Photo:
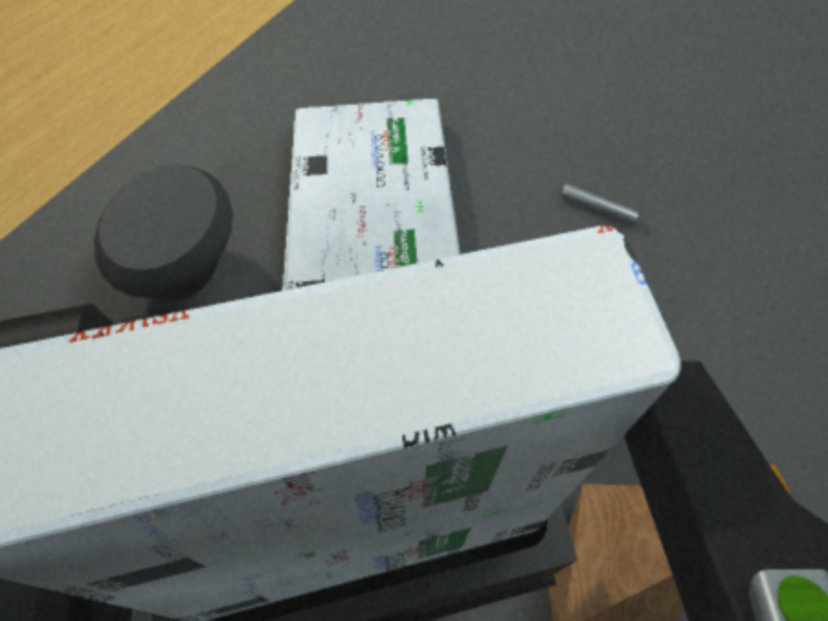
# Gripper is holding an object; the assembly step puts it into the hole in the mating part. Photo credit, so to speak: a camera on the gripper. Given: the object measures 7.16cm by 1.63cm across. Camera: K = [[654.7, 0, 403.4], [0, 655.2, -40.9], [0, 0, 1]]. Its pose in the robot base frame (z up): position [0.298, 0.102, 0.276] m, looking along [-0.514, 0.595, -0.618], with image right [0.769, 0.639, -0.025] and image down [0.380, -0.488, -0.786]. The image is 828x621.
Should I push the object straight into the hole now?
Yes. It's lined up and straight, so push it straight in.
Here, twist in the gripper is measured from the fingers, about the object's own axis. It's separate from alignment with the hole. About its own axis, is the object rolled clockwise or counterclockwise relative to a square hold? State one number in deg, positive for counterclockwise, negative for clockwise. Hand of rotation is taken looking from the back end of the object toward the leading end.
11
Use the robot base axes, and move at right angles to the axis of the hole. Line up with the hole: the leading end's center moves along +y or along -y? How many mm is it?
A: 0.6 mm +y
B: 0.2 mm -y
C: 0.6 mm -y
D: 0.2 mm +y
C
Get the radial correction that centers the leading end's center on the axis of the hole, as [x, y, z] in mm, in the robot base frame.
[-0.5, -0.6, 0.0]
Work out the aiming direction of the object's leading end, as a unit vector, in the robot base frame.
[-0.07, 0.05, -1.00]
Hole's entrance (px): (362, 524)
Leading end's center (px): (365, 521)
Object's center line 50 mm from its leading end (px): (351, 471)
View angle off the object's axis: 7 deg
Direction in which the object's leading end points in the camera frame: [0.00, 0.74, 0.68]
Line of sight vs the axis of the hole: 7 deg
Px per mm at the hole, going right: 4.8
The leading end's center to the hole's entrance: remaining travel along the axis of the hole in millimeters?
Can't tell exactly from nearly end-on: roughly 0 to 17 mm. A look from the side would help.
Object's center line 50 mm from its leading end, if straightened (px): (348, 474)
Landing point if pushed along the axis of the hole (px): (365, 523)
